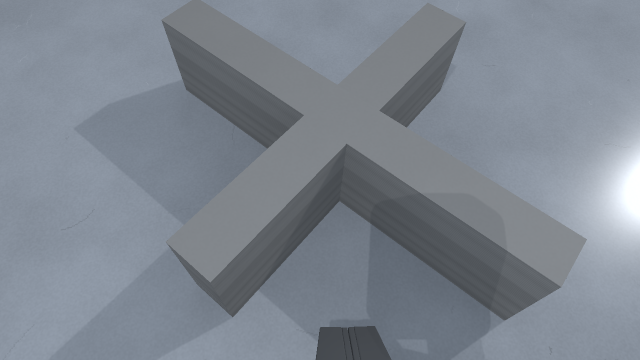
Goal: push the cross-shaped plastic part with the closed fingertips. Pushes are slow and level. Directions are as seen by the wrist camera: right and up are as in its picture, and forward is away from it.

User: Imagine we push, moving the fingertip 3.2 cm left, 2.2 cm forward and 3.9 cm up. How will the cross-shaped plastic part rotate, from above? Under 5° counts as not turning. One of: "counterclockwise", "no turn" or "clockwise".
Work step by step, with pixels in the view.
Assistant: The push goes from (347, 350) to (238, 197).
In the view, it goes mostly up.
The center of mass is at (338, 146). Projected to the push's height, it's at (337, 159).
The push's line passes left of the center of mass.
Pushing up, left of the center of mass, turns it clockwise.
Answer: clockwise

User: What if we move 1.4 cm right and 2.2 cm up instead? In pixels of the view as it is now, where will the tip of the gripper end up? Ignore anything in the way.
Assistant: (400, 266)

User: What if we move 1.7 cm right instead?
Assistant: (413, 350)

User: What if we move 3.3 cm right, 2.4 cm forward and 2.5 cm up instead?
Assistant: (448, 241)

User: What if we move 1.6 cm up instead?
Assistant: (347, 289)
